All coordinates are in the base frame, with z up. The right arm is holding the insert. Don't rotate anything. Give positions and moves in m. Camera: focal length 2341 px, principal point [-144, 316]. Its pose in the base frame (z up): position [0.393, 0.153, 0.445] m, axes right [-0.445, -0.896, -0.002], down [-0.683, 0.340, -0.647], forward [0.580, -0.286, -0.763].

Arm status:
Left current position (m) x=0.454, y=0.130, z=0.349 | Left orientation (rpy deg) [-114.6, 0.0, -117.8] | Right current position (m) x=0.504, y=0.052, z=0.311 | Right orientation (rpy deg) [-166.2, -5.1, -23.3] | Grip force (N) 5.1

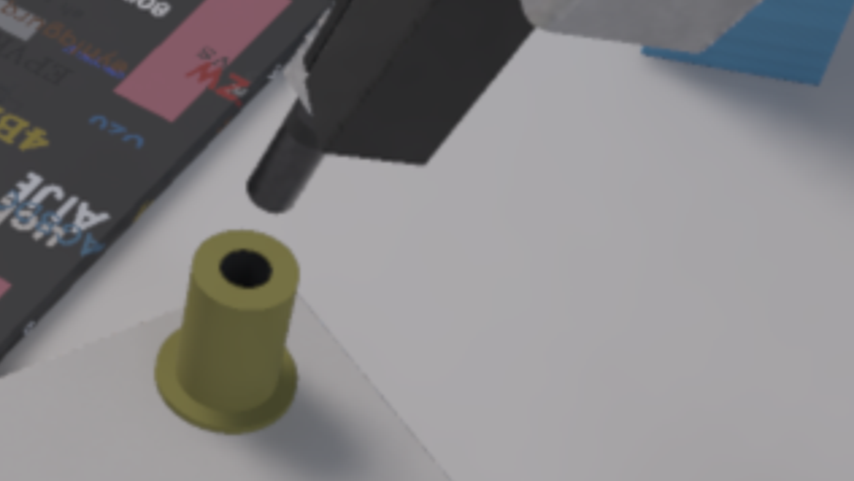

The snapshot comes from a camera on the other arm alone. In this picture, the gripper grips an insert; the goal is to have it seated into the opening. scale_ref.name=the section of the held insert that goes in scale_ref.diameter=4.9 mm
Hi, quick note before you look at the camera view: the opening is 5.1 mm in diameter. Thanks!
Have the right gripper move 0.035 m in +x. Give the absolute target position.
x=0.539, y=0.052, z=0.311
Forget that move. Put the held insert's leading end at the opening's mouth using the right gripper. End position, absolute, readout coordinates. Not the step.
x=0.506, y=0.051, z=0.298
